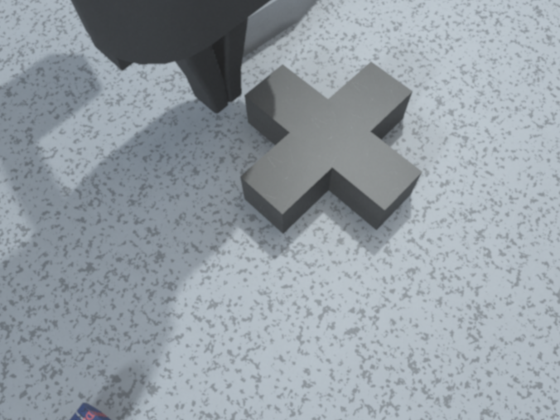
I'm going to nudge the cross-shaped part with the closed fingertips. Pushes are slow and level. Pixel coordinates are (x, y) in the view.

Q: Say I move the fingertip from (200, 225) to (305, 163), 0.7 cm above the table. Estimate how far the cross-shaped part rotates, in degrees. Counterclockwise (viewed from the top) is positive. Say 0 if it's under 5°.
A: 0
